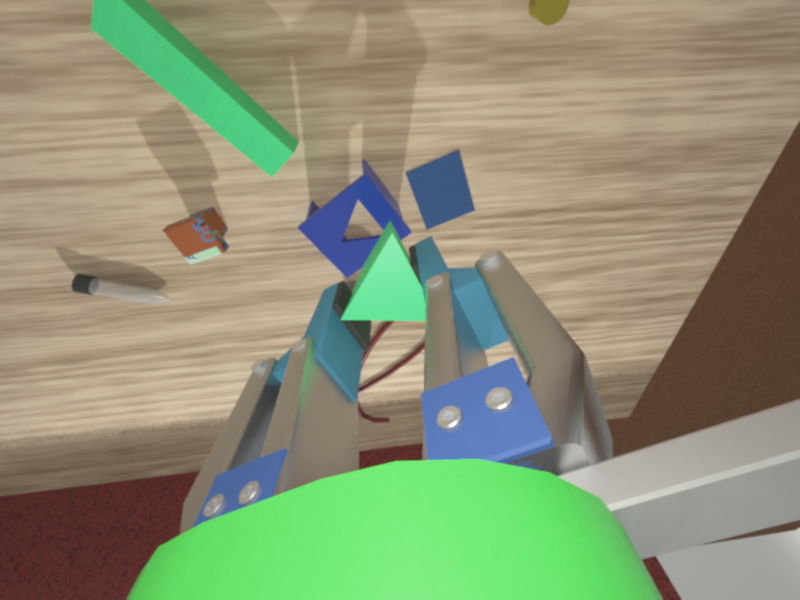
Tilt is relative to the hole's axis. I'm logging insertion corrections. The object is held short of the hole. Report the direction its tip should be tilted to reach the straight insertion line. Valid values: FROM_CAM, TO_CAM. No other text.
TO_CAM
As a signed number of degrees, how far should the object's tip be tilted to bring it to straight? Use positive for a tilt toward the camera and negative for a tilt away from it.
+21°
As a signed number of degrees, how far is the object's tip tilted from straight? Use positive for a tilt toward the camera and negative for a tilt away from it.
-21°
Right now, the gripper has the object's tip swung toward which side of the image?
Right
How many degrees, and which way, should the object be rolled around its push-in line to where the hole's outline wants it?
8° counterclockwise.
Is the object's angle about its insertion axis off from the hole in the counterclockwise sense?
No.
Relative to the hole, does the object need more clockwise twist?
No.
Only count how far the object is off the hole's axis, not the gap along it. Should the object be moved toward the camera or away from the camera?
toward the camera
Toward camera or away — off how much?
5 mm away from the camera.
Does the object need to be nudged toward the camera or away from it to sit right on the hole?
Toward it
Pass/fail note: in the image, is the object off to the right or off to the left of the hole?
Off to the right
